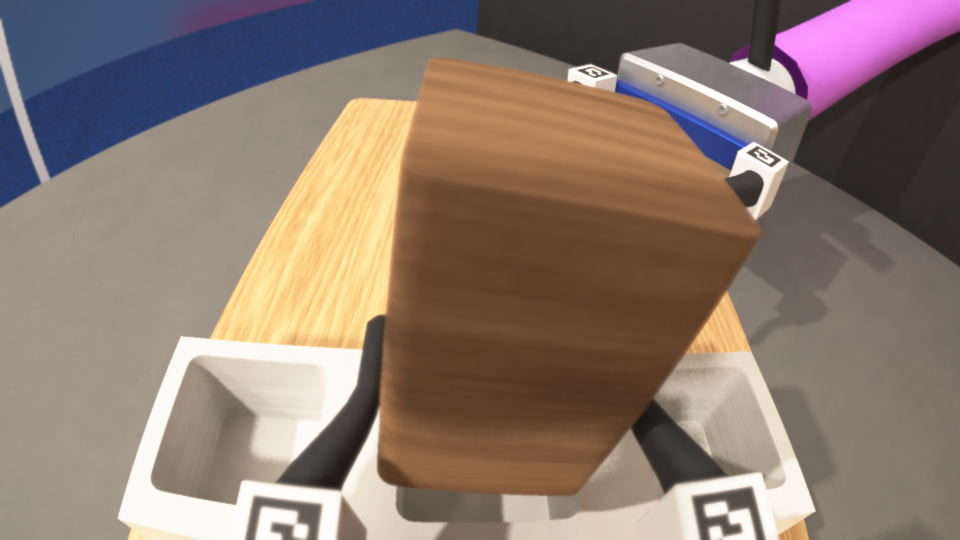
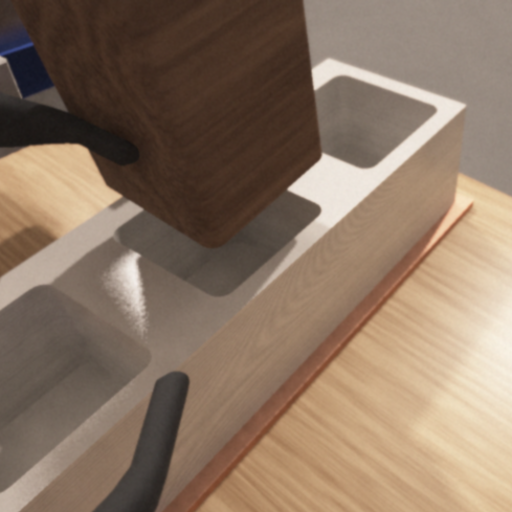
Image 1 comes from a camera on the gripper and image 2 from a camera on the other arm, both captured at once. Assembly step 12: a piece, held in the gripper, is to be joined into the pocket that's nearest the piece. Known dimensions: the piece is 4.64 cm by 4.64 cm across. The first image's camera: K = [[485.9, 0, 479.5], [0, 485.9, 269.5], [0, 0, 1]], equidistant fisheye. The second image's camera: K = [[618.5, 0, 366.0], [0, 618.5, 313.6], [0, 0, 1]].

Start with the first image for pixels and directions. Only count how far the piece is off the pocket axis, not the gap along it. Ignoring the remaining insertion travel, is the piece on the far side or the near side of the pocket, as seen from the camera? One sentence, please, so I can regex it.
It is on the near side.
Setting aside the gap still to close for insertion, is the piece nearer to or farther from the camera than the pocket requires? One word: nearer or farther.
nearer
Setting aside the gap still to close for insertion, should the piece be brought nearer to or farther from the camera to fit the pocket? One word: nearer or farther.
farther
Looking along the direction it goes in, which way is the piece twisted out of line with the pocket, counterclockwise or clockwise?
It's twisted 2.0° clockwise out of line.
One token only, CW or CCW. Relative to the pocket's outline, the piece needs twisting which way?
CCW
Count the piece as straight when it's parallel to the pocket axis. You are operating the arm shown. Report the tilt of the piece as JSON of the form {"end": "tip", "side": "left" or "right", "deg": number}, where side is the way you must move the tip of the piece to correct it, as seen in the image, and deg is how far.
{"end": "tip", "side": "right", "deg": 4.9}
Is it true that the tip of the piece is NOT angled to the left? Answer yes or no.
no
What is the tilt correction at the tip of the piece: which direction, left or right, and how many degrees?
Right, 4.9°
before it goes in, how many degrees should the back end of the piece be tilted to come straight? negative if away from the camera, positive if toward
+3.7°
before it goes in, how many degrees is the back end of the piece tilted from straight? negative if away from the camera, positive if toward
-3.7°
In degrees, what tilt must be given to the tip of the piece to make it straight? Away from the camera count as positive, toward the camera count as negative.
+3.7°
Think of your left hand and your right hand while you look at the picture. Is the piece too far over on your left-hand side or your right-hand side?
It's too far over on the left-hand side.
